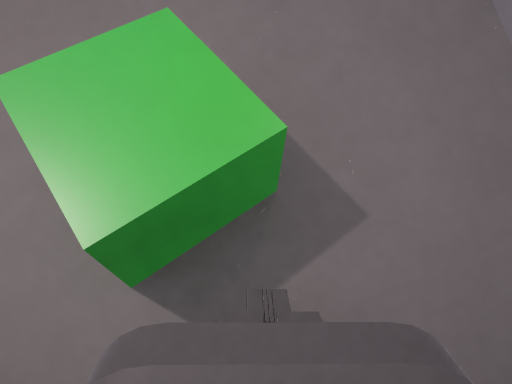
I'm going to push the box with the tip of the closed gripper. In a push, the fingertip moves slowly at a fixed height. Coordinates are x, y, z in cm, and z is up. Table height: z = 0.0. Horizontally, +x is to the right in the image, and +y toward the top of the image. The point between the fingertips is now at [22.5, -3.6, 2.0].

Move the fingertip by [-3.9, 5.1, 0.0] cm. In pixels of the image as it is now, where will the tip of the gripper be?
[193, 203]

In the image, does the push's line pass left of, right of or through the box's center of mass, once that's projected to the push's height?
Through it

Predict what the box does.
It slides along with almost no turn.
